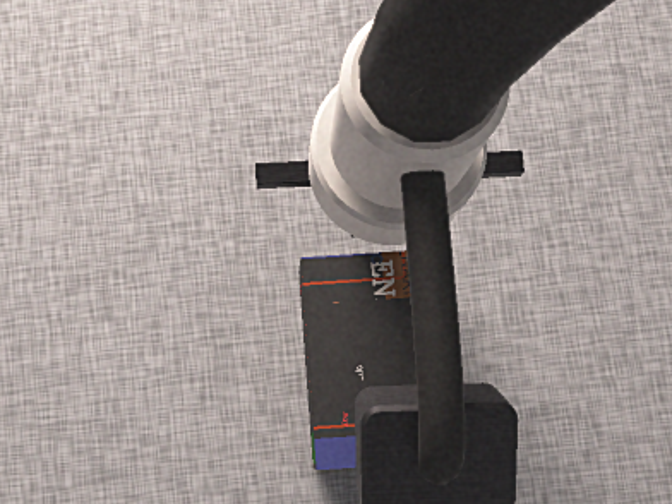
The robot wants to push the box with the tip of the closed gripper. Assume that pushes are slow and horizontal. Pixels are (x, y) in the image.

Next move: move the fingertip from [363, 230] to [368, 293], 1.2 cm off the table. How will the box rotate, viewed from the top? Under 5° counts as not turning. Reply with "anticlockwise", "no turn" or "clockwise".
no turn

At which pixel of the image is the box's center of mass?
[375, 360]

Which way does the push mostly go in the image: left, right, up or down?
down
